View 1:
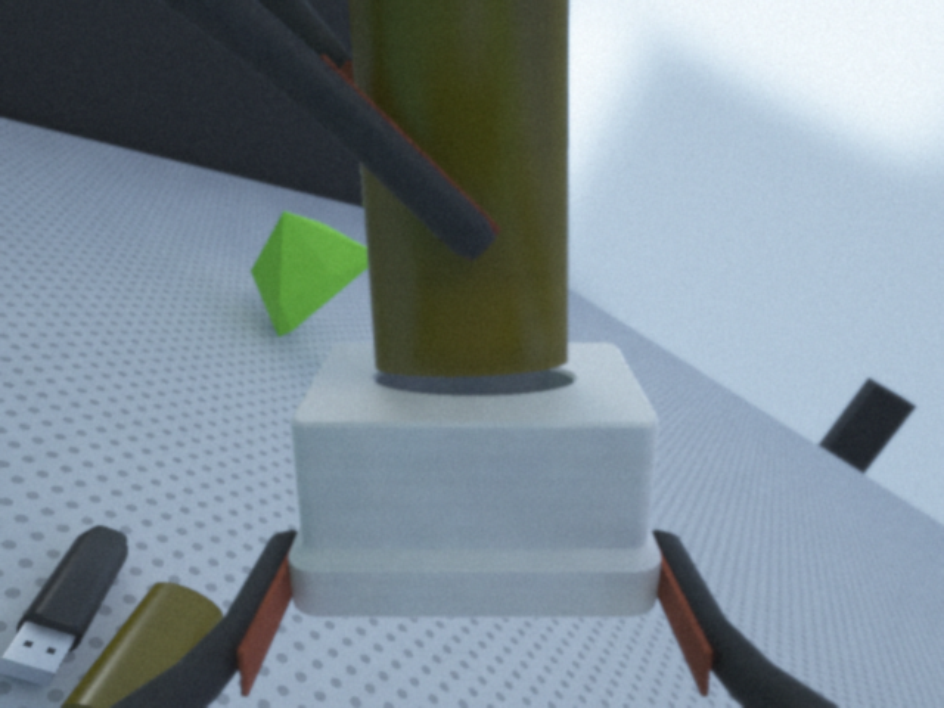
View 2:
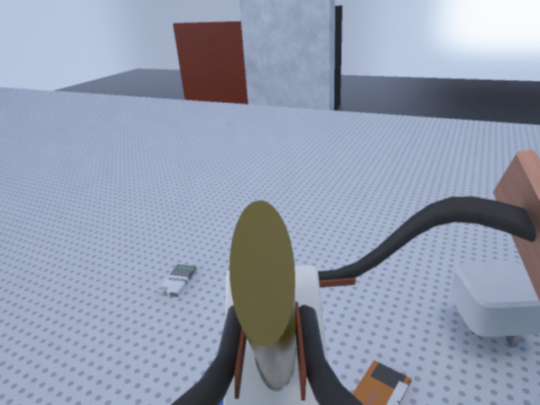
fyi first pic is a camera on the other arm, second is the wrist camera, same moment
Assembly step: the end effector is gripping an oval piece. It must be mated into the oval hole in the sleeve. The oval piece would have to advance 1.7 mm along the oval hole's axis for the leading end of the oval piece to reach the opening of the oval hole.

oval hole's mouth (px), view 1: x=474, y=376
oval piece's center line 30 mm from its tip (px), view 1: x=462, y=89
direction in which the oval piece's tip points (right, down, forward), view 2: [0.05, 0.53, 0.84]
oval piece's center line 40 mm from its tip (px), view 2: x=264, y=279
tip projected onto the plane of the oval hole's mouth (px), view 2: x=275, y=339

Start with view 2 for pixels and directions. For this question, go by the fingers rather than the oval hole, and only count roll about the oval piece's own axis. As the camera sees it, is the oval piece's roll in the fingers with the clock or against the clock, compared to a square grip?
against the clock

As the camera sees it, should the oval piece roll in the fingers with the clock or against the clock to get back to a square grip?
with the clock

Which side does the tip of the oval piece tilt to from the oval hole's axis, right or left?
right

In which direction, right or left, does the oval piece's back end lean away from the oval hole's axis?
left
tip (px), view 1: x=471, y=363
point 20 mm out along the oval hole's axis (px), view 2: x=276, y=312

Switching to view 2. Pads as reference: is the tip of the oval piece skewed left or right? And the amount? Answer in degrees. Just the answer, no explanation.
right, 3°
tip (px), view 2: x=275, y=337
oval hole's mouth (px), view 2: x=275, y=337
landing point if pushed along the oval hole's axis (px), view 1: x=471, y=376
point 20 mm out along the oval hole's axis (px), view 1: x=474, y=203

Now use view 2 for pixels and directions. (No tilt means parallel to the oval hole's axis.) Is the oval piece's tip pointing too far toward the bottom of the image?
No
